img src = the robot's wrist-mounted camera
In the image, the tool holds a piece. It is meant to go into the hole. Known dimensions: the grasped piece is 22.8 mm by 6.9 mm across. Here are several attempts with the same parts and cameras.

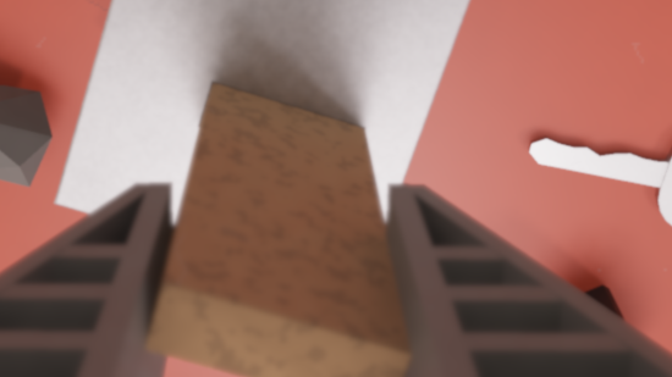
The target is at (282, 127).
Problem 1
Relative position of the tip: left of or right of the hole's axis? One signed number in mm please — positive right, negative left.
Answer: 0.0
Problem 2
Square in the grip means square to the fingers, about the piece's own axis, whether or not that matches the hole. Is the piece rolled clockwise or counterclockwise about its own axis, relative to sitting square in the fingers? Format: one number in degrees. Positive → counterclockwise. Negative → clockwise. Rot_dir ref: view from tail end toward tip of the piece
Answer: -17.2
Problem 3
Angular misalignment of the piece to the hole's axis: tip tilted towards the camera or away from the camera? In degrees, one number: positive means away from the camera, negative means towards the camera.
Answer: +0.4
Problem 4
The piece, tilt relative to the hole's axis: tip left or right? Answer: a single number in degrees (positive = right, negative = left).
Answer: +0.1
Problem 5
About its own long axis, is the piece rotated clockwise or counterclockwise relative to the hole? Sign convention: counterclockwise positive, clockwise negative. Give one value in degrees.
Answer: 0.0

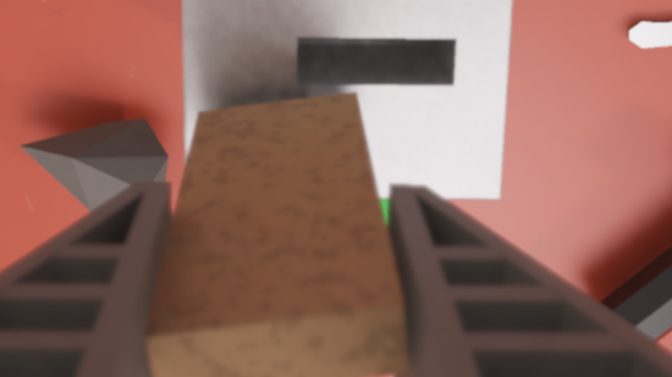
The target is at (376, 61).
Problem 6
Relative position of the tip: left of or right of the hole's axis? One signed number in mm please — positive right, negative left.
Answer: -14.8
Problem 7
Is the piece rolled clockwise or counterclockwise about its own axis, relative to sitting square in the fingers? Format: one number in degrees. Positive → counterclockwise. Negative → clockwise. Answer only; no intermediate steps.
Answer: +8.0
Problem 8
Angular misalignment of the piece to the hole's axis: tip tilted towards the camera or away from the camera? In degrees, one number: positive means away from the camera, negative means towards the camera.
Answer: -0.8
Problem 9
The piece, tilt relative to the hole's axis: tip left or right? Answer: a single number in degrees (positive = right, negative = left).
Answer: -0.3
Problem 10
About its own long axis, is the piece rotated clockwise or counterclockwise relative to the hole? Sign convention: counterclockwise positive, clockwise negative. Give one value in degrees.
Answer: +8.0

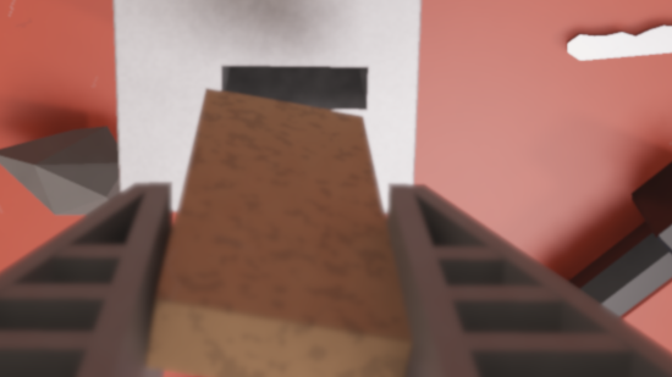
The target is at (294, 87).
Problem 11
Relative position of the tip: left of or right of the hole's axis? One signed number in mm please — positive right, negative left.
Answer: -2.0
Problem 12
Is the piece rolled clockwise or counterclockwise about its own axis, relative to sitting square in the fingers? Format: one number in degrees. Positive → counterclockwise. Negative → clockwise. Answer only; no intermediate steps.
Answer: -10.2
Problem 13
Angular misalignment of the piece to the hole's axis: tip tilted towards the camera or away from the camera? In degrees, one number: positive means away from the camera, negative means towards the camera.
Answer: 0.0
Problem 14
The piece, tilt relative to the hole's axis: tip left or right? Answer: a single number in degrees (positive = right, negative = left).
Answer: -0.6
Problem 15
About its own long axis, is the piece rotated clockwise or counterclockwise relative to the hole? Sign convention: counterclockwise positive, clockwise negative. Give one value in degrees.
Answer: -10.2

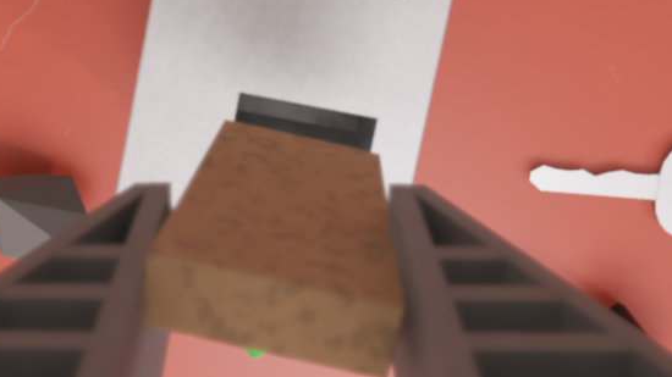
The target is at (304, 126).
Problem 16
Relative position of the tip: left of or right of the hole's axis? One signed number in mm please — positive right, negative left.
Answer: -2.1
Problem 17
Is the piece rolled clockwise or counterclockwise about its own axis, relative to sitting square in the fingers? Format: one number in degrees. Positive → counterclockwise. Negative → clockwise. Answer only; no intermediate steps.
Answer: -11.8
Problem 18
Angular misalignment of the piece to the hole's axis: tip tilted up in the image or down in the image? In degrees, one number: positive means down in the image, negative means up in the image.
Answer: -0.4
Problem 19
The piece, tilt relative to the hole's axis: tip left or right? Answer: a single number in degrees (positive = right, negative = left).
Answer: +4.8
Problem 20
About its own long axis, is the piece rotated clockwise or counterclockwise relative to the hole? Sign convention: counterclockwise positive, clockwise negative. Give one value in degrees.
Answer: -1.1

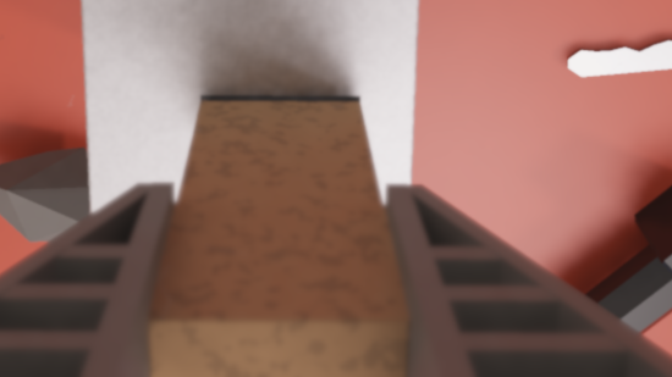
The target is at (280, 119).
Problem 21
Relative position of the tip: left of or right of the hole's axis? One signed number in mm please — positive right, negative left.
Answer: 0.0
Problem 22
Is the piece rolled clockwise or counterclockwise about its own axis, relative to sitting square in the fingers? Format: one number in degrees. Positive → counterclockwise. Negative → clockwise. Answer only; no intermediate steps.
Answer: 0.0
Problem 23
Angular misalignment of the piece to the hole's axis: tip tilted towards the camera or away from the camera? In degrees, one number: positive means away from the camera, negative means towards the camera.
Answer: 0.0
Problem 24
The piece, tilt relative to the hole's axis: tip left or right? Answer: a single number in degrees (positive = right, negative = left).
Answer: 0.0
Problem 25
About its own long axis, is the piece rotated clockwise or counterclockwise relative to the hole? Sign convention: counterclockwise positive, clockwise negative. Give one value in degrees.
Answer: 0.0

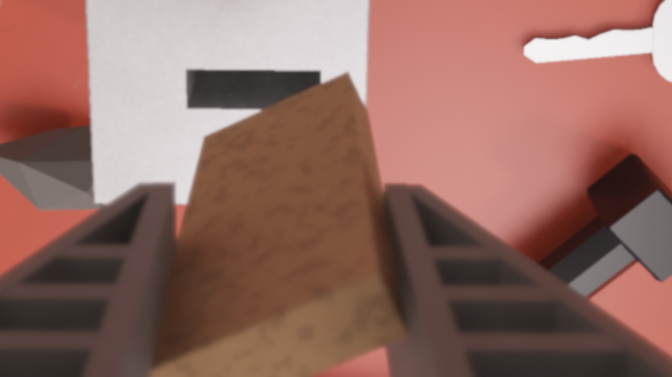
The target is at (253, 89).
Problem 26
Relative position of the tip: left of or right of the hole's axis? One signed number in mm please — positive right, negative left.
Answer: +5.4
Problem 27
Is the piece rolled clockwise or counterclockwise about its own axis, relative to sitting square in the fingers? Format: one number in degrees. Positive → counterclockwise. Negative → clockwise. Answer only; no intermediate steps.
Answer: +26.1
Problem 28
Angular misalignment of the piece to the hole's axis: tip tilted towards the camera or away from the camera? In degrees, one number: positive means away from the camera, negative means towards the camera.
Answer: 0.0
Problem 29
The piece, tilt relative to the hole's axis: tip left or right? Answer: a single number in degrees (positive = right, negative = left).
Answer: +0.7
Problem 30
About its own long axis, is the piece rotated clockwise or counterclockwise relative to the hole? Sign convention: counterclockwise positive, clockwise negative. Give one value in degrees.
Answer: +26.1

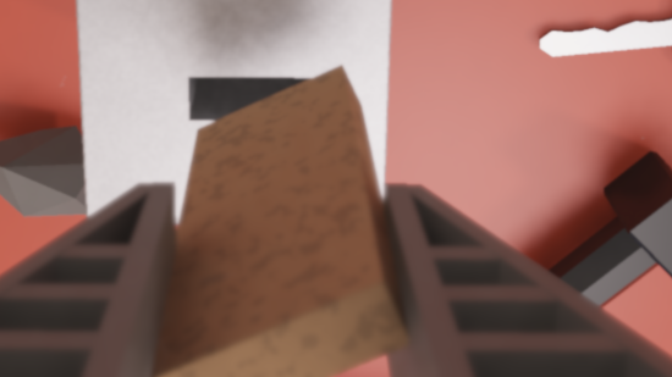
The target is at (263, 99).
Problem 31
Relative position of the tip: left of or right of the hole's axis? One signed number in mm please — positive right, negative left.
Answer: +2.4
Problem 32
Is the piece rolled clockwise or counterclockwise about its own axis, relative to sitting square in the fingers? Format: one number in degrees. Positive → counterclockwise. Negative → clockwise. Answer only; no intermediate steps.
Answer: +25.7
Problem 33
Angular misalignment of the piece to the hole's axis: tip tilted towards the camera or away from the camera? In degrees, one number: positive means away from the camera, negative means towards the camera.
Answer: -0.5
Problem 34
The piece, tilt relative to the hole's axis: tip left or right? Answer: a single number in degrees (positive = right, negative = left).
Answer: +0.5
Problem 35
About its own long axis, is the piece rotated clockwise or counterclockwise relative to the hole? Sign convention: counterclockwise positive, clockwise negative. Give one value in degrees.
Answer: +25.7

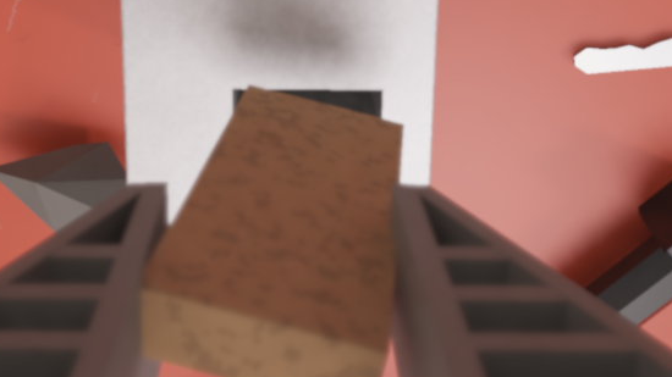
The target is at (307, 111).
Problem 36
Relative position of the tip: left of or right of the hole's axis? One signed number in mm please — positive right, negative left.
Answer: +1.8
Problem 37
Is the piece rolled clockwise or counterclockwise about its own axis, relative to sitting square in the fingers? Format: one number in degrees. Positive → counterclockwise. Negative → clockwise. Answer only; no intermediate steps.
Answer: -12.2
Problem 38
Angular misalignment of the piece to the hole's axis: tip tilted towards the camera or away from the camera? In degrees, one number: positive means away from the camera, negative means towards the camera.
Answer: +0.9
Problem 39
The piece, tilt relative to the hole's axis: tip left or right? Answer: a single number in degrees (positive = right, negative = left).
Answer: +7.4
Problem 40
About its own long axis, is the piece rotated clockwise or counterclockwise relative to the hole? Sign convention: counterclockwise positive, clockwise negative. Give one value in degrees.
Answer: -12.2
